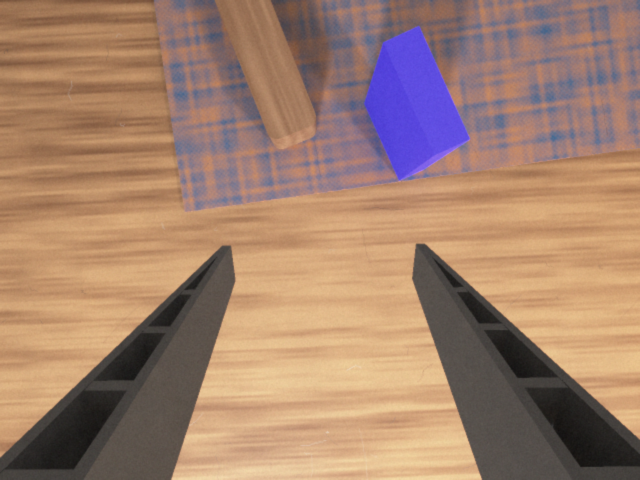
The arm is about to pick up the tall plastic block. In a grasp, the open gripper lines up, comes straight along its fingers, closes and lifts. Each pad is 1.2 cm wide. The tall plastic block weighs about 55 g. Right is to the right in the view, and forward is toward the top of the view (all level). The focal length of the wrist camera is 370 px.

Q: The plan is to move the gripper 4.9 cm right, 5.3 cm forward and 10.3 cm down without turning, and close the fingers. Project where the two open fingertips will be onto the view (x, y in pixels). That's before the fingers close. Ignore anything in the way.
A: (360, 158) and (455, 157)

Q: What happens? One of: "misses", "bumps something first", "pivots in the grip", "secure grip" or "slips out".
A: secure grip

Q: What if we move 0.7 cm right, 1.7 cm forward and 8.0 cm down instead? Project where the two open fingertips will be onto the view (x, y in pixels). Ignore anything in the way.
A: (284, 218) and (390, 217)

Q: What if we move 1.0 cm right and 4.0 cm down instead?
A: (280, 255) and (413, 254)

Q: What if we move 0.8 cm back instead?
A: (233, 288) and (413, 287)

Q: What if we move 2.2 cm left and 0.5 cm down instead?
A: (167, 262) and (339, 260)

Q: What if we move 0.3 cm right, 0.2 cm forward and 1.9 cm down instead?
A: (254, 252) and (408, 251)

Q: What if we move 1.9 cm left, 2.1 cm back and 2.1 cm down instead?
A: (195, 318) and (347, 316)

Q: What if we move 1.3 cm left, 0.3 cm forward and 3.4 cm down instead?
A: (220, 249) and (359, 247)
